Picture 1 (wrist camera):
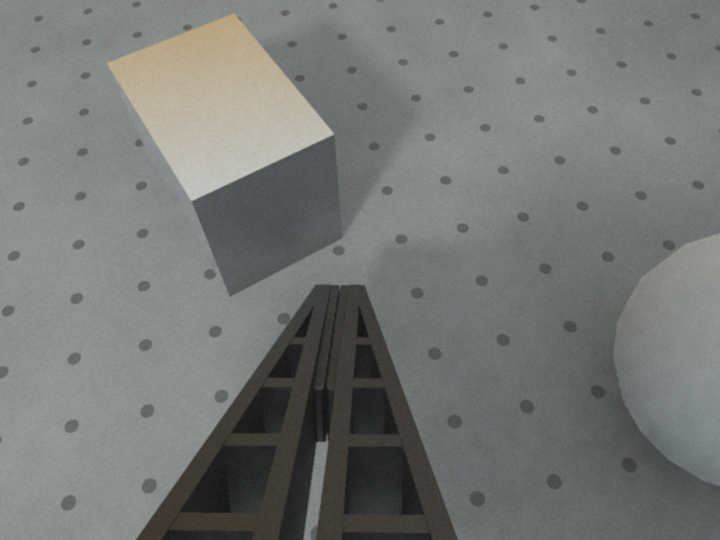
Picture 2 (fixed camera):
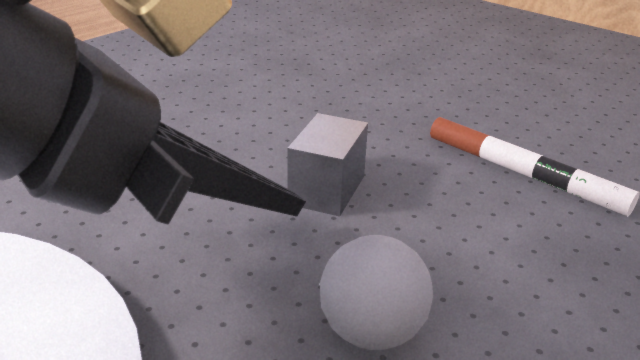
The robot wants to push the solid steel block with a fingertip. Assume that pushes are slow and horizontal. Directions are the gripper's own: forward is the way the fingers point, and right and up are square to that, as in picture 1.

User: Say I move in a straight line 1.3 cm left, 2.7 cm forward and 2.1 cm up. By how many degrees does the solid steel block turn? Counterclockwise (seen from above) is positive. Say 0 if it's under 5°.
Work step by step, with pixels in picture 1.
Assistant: The push goes from (340, 306) to (291, 181).
In picture 1, it goes mostly up.
The center of mass is at (231, 156). Projected to the push's height, it's at (230, 149).
The push's line passes right of the center of mass.
Pushing up, right of the center of mass, turns it counterclockwise.
Answer: 9
